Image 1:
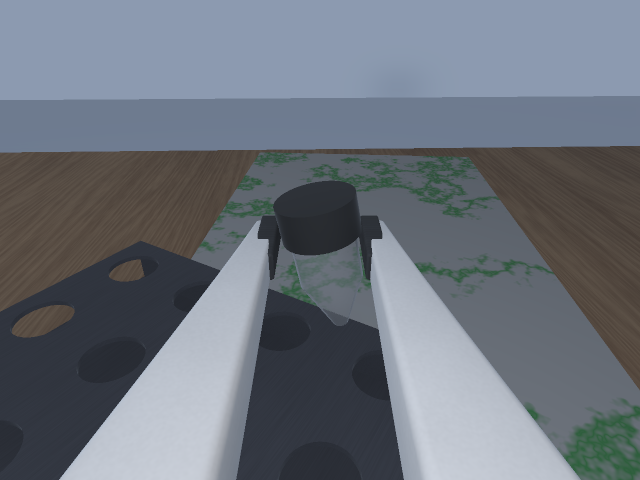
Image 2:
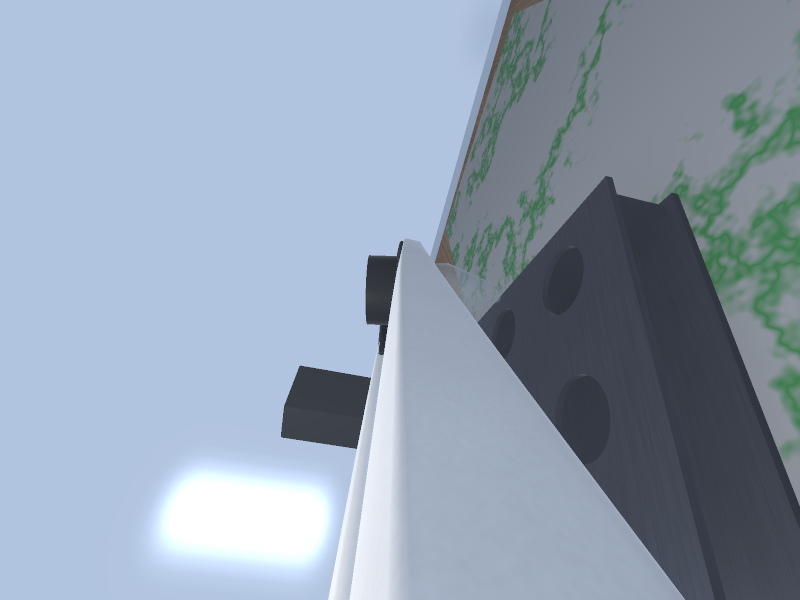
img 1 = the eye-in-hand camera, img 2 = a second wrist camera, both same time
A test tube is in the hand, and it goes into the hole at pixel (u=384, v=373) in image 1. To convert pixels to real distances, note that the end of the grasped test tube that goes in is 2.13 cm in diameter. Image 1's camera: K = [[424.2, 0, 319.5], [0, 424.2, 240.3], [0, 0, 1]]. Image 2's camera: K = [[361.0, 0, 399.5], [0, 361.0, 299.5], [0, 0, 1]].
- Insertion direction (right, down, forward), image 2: [0.97, 0.19, 0.11]

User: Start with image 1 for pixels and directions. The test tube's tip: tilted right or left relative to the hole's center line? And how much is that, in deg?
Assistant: 10.8° right

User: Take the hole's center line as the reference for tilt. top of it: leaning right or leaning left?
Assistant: left
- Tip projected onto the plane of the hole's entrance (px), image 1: [340, 347]
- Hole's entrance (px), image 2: [561, 280]
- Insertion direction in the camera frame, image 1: [0.00, 0.87, 0.49]
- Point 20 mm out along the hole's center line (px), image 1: [389, 328]
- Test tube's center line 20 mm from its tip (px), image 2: [445, 292]
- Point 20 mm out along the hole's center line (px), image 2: [503, 268]

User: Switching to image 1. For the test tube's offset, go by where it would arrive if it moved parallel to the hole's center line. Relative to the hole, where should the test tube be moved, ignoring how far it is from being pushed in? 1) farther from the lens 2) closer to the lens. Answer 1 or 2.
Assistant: 2

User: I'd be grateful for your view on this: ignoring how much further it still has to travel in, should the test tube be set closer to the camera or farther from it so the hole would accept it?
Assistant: closer
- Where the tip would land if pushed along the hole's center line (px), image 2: [530, 300]
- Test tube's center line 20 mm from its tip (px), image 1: [330, 275]
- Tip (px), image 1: [340, 320]
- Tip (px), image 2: [499, 294]

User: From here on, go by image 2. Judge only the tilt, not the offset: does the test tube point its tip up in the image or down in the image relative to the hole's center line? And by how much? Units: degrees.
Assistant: 10.0° up

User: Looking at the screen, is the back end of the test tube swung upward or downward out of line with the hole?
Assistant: downward
